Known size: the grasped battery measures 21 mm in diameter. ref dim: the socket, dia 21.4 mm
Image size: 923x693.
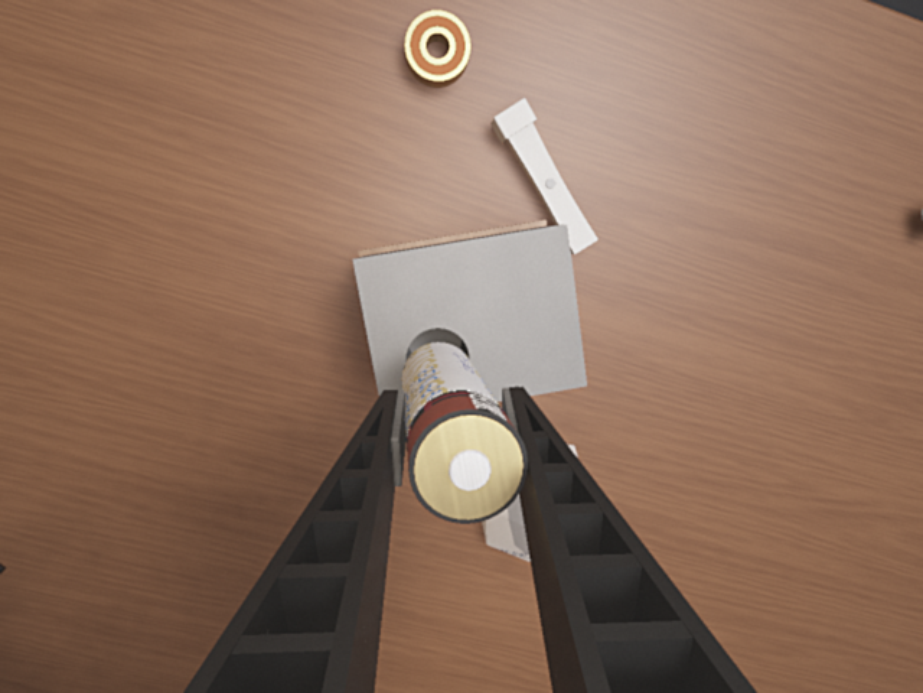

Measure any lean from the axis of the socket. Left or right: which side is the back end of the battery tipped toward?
Right

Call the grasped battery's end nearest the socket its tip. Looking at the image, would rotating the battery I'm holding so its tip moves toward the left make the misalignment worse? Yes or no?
Yes

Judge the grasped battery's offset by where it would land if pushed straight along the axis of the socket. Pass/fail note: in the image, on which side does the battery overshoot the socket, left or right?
Left

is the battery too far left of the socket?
yes

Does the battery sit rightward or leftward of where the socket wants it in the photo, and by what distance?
Leftward, 0.8 mm
